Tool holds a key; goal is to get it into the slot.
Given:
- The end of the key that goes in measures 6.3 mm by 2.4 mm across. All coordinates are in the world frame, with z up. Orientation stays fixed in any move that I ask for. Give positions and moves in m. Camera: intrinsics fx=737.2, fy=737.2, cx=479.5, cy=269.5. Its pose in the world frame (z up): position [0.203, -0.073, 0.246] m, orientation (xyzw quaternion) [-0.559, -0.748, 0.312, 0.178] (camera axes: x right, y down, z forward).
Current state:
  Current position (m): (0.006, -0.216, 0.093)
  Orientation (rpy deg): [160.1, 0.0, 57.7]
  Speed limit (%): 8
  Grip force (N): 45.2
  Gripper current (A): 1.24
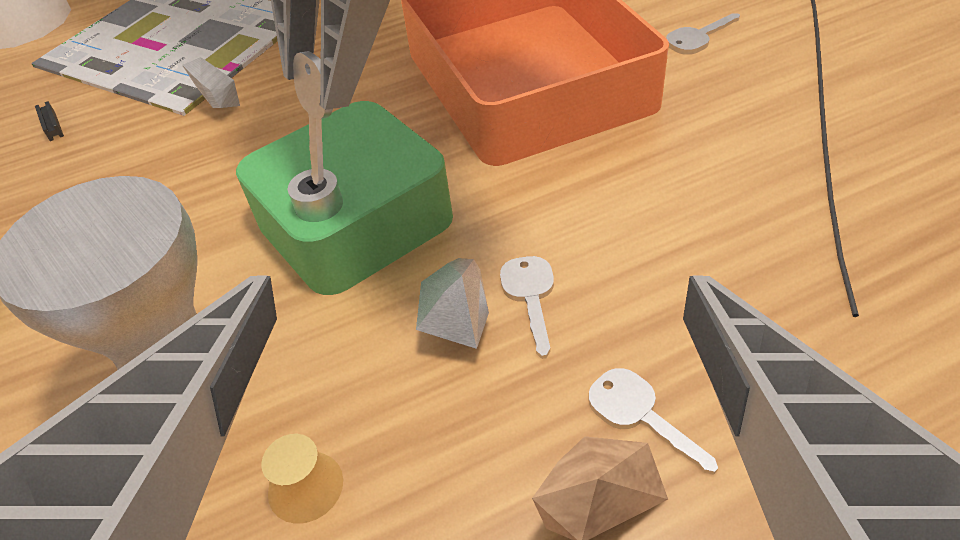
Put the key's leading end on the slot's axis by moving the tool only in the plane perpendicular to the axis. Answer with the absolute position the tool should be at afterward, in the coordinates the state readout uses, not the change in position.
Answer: (0.001, -0.223, 0.093)
